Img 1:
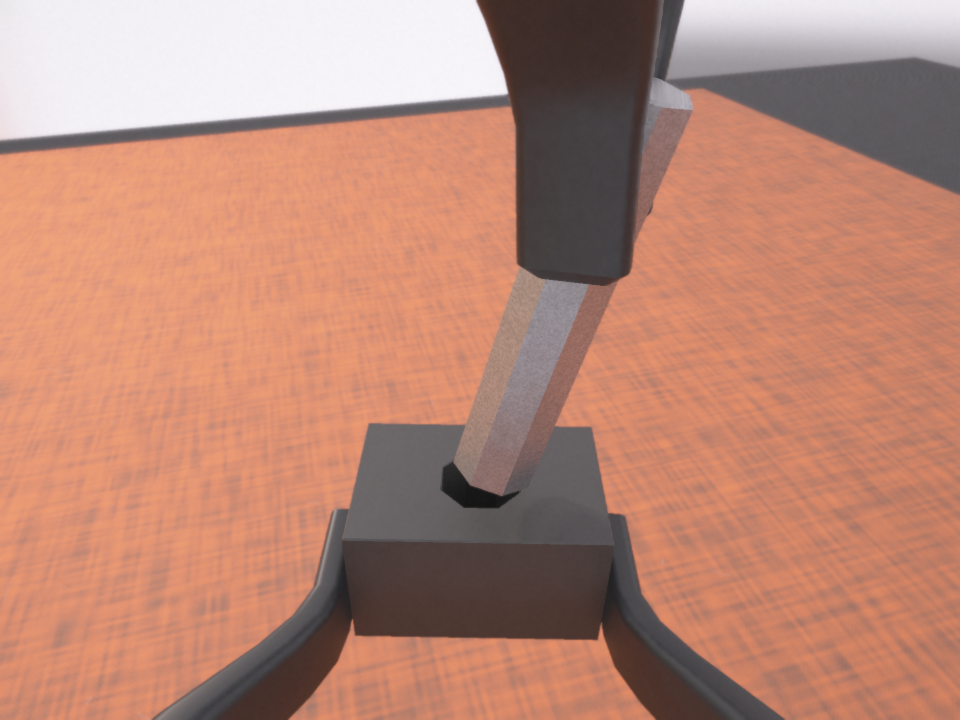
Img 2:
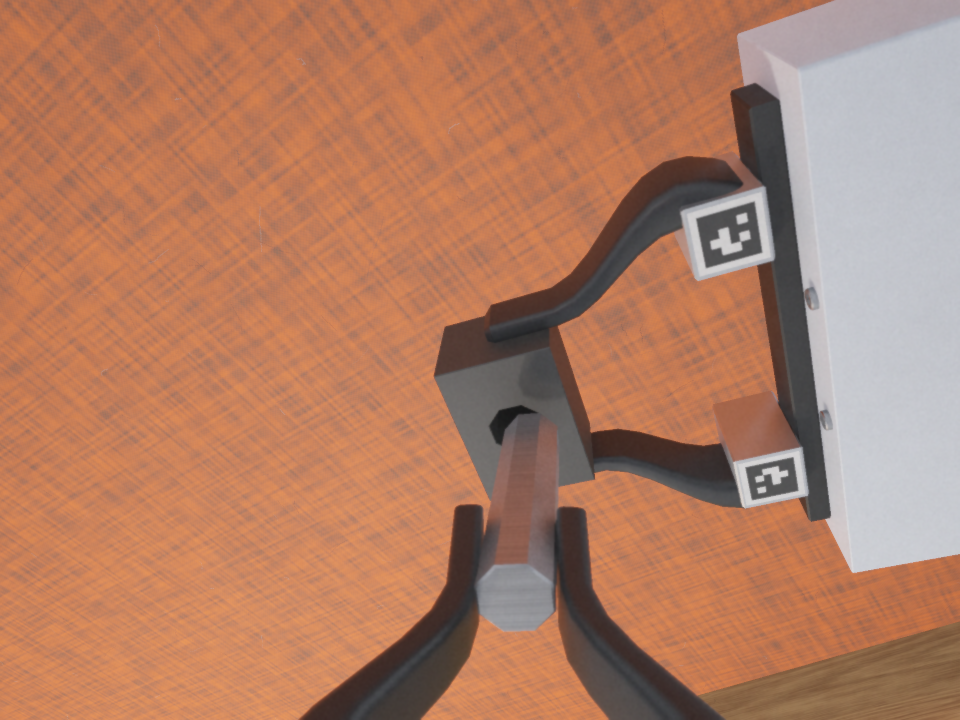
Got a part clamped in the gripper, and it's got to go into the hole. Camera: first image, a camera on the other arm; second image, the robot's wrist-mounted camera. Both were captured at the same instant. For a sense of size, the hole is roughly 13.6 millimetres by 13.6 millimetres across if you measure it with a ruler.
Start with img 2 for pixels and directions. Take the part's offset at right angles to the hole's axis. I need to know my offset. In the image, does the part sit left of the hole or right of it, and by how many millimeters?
Right of it, 3 mm
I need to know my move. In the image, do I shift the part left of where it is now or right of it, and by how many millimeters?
Left of it, 3 mm
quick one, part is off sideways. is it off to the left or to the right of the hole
to the right
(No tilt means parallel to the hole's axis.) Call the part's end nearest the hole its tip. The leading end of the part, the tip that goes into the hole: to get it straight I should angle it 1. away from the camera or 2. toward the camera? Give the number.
2
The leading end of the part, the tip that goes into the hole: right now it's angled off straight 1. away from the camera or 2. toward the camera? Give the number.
1
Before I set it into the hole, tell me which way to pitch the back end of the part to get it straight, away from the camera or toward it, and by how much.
Away from the camera by 14°
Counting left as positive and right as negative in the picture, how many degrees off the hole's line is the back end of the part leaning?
2°
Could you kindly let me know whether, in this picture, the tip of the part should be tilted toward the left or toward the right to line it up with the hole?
The tip should be tilted toward the left.
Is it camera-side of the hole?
Yes.
